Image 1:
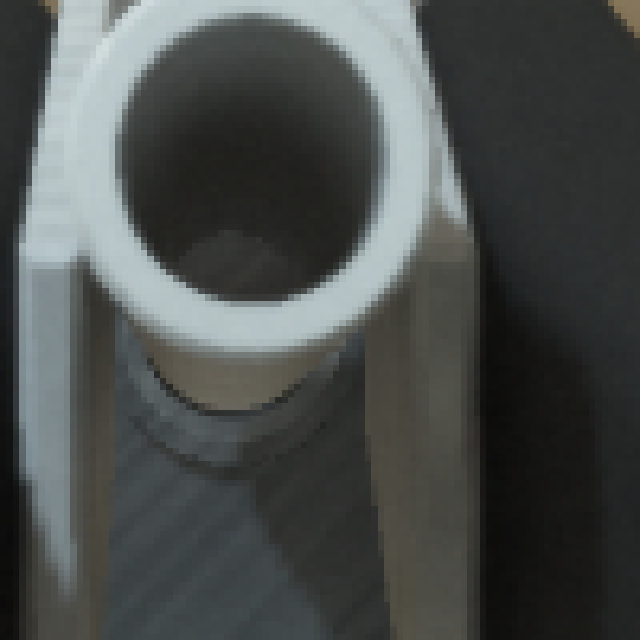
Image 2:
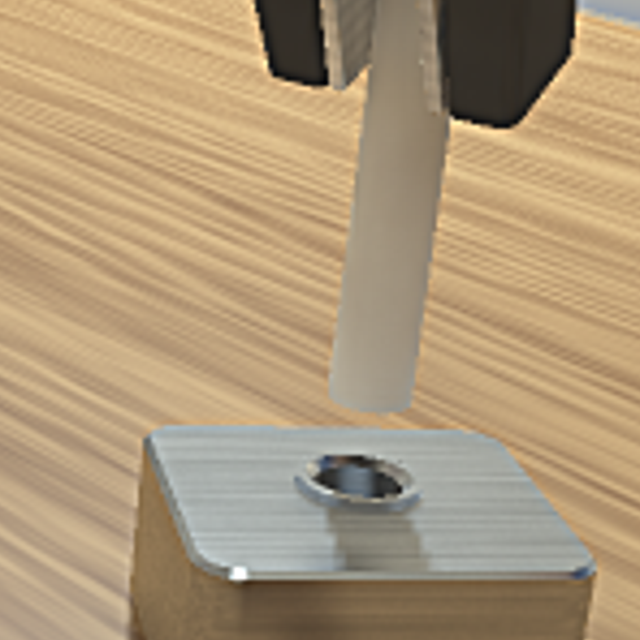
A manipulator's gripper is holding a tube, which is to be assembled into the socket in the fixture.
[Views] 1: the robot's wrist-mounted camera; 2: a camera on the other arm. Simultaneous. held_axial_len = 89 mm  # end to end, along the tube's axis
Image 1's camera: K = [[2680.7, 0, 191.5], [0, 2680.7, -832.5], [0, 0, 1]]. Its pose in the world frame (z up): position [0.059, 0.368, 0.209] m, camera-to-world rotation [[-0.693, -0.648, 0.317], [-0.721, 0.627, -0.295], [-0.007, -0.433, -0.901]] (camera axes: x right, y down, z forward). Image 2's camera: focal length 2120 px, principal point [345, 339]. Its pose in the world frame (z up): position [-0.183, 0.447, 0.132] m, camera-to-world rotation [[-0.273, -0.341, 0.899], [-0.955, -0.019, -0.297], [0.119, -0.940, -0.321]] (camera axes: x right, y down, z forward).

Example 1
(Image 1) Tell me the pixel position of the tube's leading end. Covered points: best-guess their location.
[232, 306]
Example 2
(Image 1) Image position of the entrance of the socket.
[231, 315]
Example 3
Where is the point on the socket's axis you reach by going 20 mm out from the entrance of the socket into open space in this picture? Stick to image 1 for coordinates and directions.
[233, 299]
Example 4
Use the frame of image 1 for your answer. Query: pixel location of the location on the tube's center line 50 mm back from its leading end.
[240, 248]
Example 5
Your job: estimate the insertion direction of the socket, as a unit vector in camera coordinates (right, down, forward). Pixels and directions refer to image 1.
[0.01, 0.43, 0.90]
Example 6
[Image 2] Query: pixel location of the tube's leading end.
[369, 397]
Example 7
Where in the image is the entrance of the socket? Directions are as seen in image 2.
[359, 475]
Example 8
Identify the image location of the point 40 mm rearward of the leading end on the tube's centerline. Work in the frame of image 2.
[408, 102]
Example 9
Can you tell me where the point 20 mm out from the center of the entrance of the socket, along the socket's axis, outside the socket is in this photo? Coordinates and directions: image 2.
[378, 335]
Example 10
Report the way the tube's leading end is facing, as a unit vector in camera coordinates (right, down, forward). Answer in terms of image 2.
[-0.12, 0.94, 0.32]
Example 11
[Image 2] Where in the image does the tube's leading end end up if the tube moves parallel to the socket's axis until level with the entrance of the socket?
[359, 475]
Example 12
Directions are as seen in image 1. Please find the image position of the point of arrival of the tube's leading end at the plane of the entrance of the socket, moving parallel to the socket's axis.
[231, 315]
